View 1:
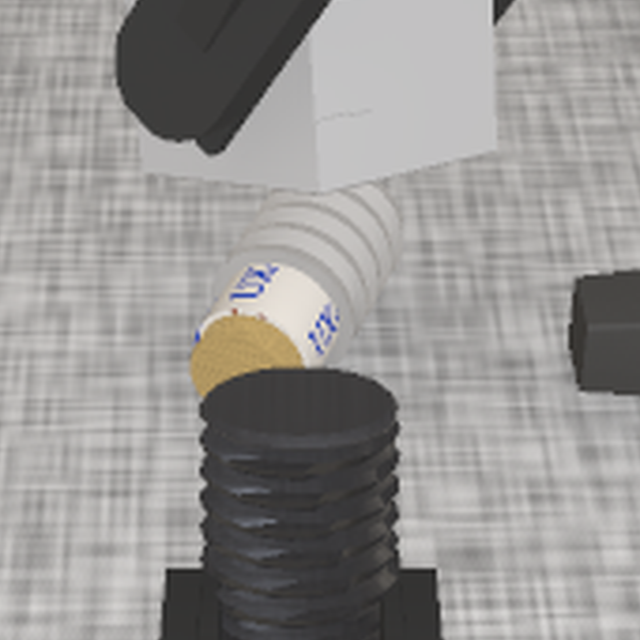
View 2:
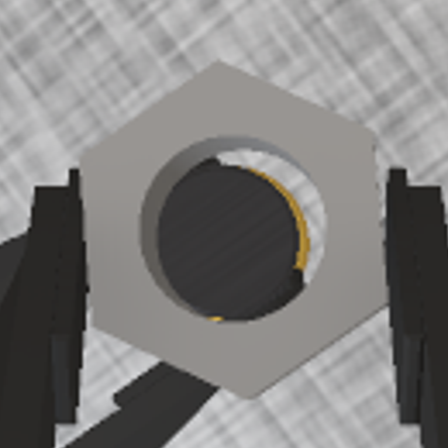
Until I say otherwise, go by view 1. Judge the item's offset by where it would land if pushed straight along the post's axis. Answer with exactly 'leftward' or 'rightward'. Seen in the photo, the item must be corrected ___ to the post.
leftward

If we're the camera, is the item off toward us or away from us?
away from us

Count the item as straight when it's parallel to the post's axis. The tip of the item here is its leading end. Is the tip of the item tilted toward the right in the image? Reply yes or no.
yes

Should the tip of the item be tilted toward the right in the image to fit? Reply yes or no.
no
